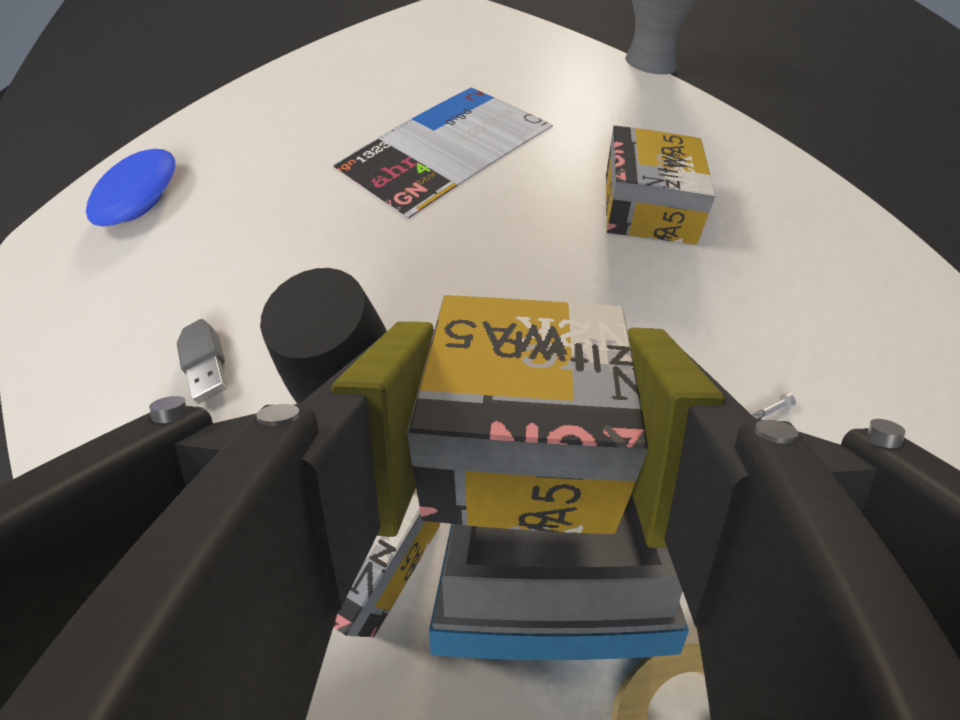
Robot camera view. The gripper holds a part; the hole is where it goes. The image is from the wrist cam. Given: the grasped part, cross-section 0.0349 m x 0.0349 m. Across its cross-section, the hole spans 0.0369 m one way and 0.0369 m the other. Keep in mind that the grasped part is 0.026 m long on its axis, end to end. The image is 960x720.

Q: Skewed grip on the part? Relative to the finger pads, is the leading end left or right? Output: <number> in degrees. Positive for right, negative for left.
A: -2

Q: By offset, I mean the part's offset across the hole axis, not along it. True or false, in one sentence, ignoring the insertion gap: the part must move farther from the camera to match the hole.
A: True, it must move farther from the camera.

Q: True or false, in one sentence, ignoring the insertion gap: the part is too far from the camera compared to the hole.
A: False, it is not too far from the camera.

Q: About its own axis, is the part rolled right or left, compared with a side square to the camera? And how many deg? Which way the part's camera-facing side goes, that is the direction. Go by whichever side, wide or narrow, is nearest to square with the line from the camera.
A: 2 deg right

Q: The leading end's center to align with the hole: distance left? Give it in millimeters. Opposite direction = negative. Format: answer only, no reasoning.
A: -8.4

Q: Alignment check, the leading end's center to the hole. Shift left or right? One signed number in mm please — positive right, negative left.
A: 8.4

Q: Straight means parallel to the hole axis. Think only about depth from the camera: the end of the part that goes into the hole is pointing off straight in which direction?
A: Away from the camera

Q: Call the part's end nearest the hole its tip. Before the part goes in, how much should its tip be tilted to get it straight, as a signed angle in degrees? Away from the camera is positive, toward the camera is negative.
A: -23°

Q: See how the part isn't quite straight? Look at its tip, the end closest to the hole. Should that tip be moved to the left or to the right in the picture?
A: Right

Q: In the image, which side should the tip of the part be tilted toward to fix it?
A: Right

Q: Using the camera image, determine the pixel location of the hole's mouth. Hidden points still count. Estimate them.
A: (559, 511)

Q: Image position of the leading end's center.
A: (522, 455)

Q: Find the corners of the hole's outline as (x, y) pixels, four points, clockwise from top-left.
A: (480, 467), (628, 469), (661, 564), (466, 564)

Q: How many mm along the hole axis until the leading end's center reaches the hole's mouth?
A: 14.3 mm

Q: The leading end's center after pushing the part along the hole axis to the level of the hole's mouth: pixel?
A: (520, 514)
